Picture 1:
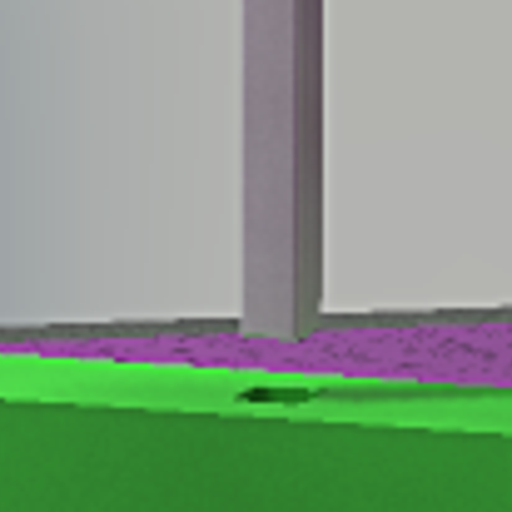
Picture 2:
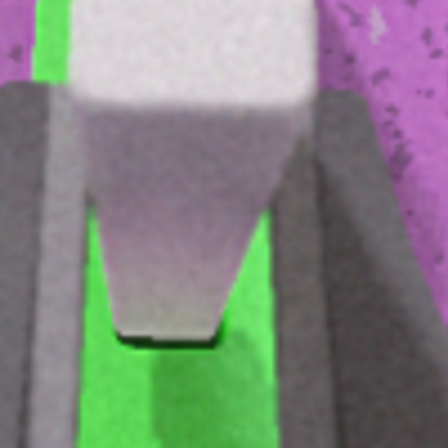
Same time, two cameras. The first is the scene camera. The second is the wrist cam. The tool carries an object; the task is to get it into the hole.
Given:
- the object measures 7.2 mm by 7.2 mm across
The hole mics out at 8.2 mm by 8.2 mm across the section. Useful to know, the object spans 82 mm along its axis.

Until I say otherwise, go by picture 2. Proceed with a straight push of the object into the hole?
Yes. It's lined up and straight, so push it straight in.
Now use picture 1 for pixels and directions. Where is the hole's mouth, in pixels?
(279, 394)
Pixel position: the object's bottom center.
(281, 332)
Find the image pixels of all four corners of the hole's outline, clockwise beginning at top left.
(230, 399), (259, 383), (329, 388), (300, 404)
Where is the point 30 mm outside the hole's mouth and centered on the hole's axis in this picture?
(280, 116)
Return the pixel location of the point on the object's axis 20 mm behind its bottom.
(281, 146)
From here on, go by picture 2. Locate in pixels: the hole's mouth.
(170, 284)
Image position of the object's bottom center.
(165, 278)
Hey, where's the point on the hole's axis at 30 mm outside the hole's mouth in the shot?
(175, 230)
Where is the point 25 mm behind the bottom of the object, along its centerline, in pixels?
(170, 231)
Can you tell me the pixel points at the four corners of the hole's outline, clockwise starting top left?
(116, 220), (226, 223), (227, 350), (112, 347)
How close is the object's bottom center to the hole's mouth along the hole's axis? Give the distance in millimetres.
6.9 mm
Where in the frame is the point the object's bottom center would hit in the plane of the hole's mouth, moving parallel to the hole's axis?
(165, 288)
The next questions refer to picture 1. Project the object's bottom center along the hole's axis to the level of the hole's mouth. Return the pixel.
(280, 395)
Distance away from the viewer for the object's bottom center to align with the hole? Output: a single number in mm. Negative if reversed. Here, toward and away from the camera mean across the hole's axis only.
0.5
